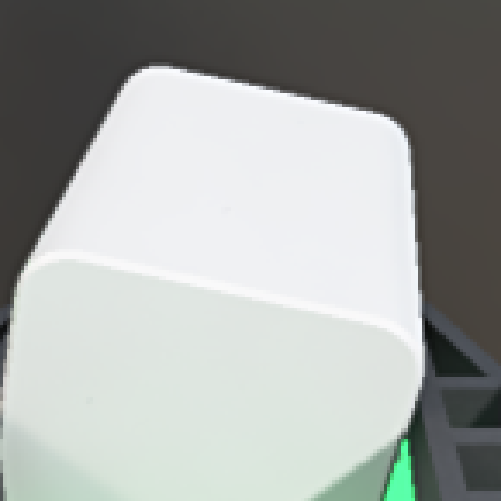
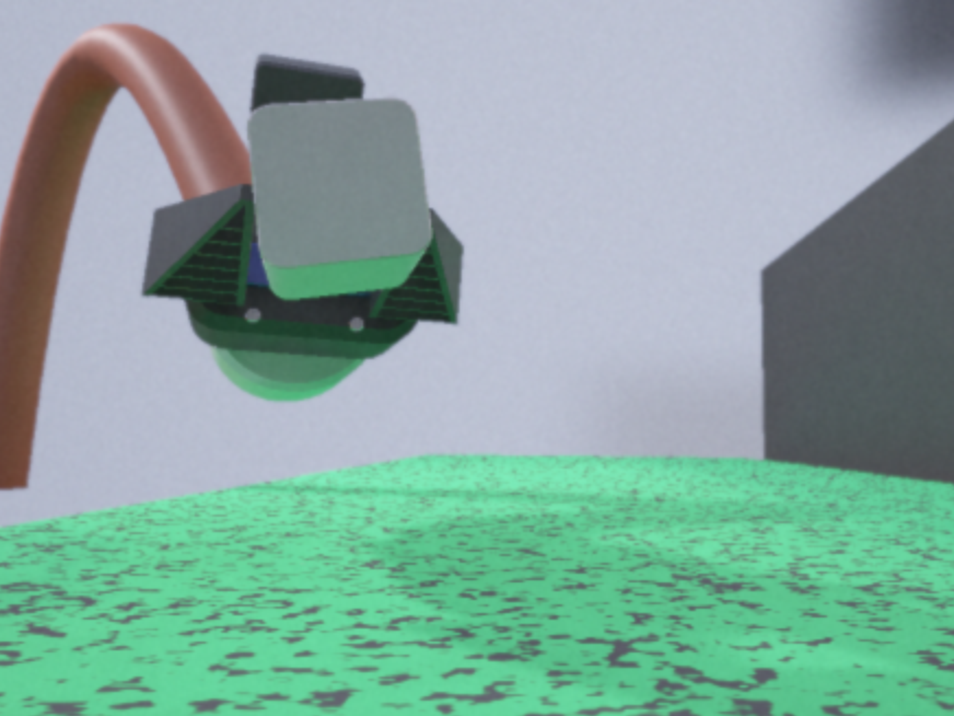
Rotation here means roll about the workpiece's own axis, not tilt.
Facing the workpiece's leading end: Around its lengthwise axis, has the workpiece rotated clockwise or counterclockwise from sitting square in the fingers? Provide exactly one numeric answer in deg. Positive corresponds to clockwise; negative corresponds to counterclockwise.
-12.3
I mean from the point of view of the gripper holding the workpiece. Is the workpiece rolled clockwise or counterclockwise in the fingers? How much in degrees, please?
12.3° clockwise
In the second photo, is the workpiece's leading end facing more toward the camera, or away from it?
Toward
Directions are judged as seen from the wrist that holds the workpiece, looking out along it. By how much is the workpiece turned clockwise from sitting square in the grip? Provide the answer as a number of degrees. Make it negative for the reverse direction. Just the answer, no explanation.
12.3
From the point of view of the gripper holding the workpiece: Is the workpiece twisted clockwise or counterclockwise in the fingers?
Clockwise
